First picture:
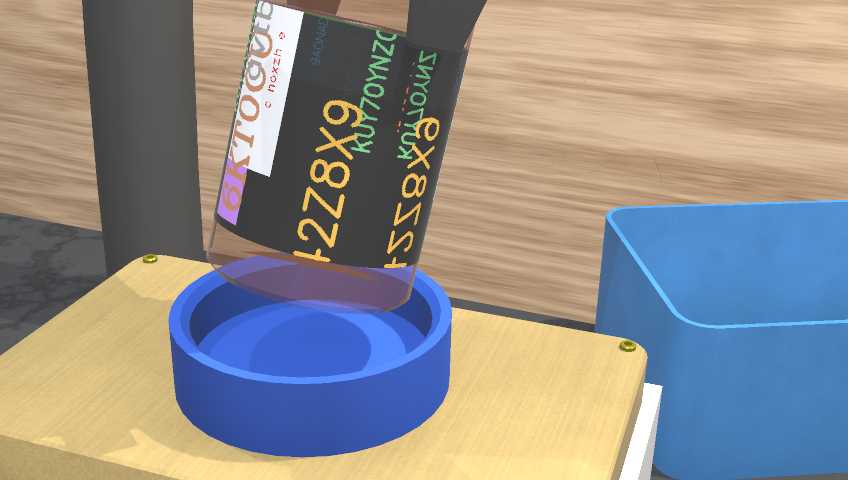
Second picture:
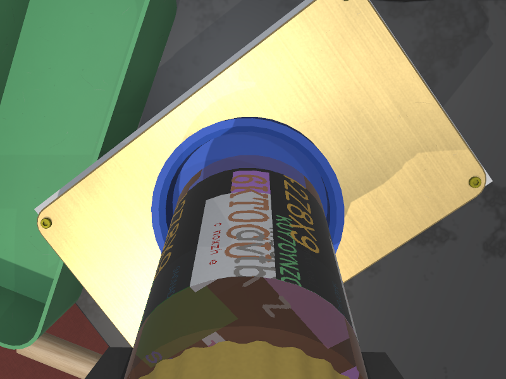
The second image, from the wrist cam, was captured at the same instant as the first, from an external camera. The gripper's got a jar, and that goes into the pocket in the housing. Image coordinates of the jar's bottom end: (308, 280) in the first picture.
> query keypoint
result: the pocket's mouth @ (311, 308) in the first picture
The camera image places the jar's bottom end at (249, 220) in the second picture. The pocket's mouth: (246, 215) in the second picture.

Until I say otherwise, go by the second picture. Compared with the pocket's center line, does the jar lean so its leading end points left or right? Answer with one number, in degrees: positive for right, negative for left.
-3.2
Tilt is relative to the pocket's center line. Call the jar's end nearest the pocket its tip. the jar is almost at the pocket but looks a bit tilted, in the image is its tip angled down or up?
its tip is angled up.
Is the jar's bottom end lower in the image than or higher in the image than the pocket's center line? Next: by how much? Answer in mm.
0.1 mm higher
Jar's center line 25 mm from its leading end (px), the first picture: (330, 179)
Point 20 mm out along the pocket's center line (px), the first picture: (309, 232)
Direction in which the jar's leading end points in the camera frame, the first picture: [-0.23, 0.95, 0.20]
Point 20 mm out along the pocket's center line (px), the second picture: (241, 231)
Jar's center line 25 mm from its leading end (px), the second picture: (248, 265)
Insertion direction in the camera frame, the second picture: [0.07, -0.17, 0.98]
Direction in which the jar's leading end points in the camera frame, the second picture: [0.01, -0.45, 0.89]
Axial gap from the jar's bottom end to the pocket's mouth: 6.8 mm
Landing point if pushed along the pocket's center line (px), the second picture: (250, 215)
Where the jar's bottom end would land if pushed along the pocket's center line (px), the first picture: (308, 306)
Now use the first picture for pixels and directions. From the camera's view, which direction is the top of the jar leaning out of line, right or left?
Right
